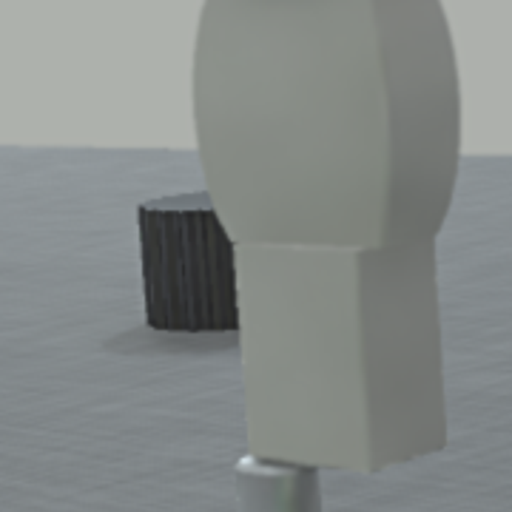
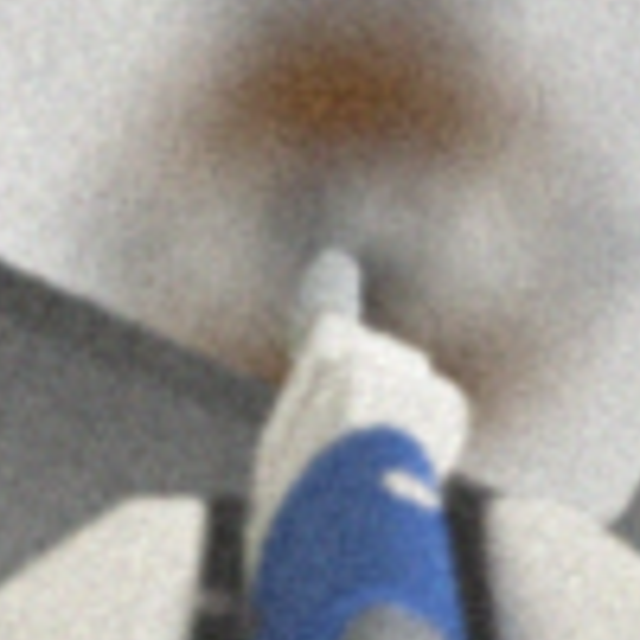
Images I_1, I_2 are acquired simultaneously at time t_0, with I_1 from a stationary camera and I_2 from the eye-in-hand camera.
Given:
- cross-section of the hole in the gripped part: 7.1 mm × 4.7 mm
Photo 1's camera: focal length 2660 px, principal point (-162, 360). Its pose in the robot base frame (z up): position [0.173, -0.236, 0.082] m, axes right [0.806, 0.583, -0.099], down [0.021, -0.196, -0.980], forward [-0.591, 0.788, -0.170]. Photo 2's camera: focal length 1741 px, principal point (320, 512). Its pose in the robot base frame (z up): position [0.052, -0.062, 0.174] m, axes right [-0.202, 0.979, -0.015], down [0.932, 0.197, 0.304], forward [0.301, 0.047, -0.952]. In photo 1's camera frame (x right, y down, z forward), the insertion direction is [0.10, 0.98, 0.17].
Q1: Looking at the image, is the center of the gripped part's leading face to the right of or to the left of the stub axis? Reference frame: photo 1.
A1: right
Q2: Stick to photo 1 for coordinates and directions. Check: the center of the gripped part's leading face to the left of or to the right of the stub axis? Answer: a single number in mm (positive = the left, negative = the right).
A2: -5.4
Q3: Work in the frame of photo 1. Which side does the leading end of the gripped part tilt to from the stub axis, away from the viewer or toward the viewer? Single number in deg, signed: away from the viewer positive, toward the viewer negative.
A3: 0
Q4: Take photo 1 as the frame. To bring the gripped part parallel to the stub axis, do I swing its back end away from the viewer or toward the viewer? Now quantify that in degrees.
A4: 0°
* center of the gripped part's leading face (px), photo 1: (347, 453)
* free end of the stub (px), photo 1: (275, 461)
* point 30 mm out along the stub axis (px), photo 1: (246, 67)
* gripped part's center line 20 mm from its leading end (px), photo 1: (329, 192)
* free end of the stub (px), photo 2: (324, 337)
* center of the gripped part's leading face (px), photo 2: (345, 400)
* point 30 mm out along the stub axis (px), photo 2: (318, 435)
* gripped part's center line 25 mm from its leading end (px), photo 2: (344, 490)
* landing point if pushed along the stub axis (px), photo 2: (345, 399)
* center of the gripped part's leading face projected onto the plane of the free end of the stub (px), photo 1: (348, 455)
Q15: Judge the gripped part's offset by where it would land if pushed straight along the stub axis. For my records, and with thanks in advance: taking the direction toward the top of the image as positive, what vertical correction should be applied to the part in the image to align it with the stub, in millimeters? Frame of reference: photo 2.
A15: +5.2 mm
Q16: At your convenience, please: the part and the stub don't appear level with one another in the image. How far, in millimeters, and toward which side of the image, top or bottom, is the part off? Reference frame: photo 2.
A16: Toward the bottom, 5.2 mm
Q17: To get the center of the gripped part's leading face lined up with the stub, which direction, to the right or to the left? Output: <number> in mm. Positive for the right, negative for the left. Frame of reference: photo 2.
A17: -1.7
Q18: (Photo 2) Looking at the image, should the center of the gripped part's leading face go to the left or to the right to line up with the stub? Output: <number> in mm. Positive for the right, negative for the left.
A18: -1.7
